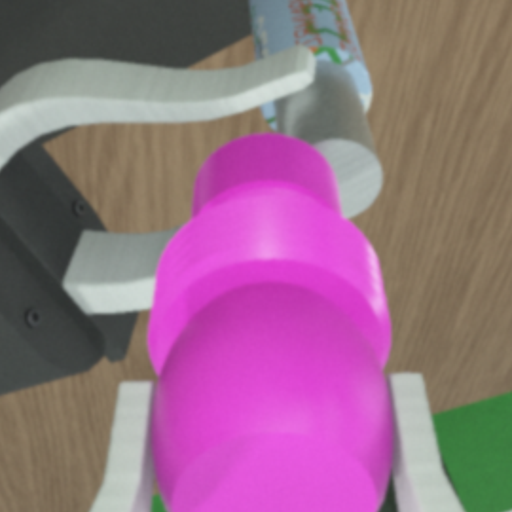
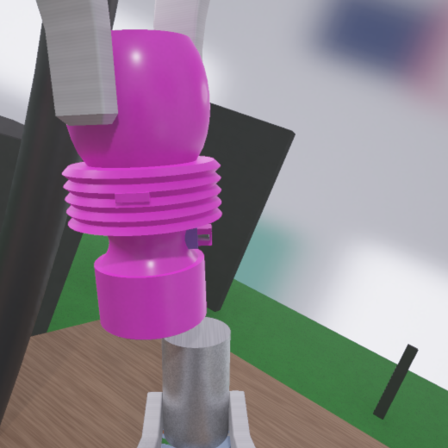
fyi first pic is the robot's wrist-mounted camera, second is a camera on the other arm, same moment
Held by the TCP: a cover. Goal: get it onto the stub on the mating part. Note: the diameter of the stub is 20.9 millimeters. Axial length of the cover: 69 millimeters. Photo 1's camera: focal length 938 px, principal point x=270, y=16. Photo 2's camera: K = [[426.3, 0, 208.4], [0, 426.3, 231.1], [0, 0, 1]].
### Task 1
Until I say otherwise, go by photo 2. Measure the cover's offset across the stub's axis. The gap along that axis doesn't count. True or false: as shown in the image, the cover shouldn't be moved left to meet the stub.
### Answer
True

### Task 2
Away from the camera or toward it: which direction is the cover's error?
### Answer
Toward the camera.

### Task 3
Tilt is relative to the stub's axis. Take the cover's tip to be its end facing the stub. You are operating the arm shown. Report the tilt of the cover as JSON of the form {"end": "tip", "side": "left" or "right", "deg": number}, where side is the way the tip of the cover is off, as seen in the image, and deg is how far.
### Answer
{"end": "tip", "side": "right", "deg": 2.6}
